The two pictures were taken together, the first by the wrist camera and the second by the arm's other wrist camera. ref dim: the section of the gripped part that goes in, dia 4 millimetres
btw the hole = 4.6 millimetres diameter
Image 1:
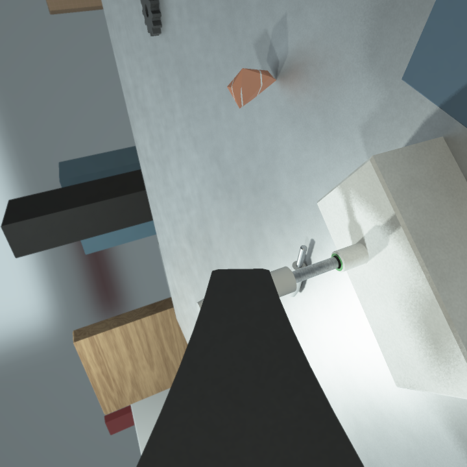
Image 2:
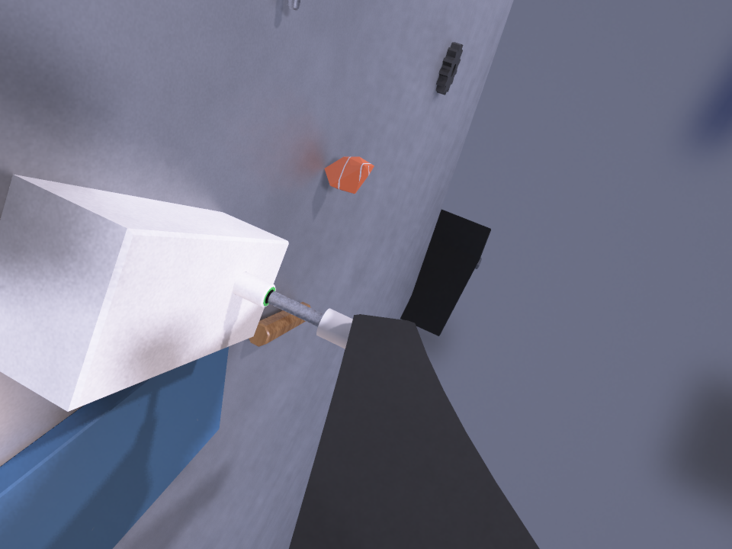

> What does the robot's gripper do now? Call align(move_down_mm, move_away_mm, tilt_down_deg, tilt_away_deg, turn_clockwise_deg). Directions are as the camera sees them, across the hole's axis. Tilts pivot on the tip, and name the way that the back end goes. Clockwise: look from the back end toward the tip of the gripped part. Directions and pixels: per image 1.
align(0.1, -0.1, 0, 0, 0)
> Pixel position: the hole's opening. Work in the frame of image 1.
(336, 262)
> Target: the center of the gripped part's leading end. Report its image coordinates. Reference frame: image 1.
(336, 262)
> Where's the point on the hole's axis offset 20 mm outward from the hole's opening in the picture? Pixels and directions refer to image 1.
(284, 281)
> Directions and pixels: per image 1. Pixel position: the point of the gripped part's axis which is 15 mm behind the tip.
(297, 276)
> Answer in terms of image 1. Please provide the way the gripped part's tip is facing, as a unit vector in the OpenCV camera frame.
[0.92, -0.28, 0.29]
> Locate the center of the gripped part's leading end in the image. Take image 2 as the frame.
(270, 296)
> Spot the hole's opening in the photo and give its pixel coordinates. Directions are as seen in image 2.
(269, 296)
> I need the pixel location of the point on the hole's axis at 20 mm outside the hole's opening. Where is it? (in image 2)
(329, 324)
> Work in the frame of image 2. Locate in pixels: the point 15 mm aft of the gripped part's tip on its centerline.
(314, 317)
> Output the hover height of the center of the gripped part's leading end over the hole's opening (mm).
0.2
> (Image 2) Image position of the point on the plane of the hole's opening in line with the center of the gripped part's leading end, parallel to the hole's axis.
(269, 296)
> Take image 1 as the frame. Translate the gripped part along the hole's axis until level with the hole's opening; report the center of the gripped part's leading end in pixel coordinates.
(336, 261)
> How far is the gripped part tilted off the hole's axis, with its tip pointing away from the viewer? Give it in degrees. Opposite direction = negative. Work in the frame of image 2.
0
